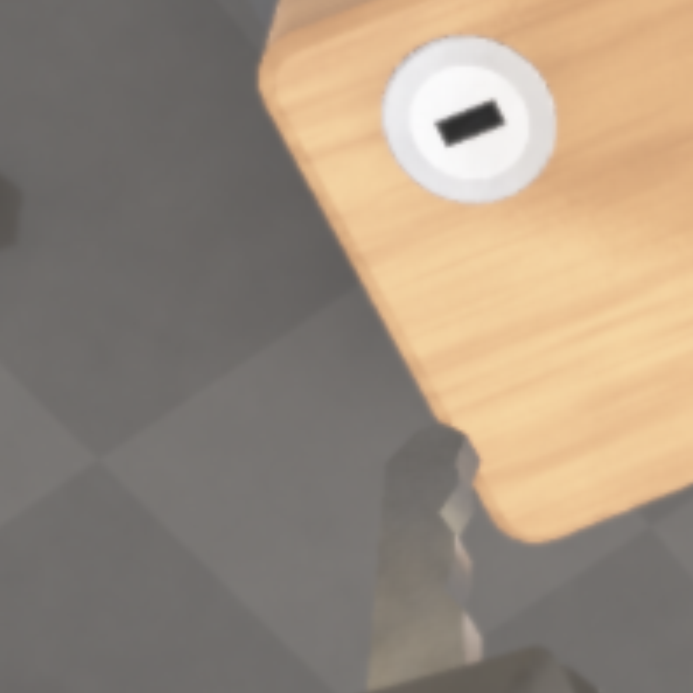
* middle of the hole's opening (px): [470, 123]
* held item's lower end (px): [436, 440]
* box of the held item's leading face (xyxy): [416, 421, 456, 458]
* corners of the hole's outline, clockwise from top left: [432, 121], [494, 97], [507, 124], [446, 148]
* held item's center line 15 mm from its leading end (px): [432, 555]
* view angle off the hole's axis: 16°
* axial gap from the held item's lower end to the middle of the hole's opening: 85.5 mm
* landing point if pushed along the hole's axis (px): [435, 107]
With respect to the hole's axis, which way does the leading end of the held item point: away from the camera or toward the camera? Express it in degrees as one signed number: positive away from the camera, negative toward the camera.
-5
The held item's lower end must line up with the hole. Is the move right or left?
right
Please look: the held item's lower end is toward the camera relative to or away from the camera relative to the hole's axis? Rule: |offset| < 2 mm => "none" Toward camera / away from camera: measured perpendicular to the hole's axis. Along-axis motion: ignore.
none
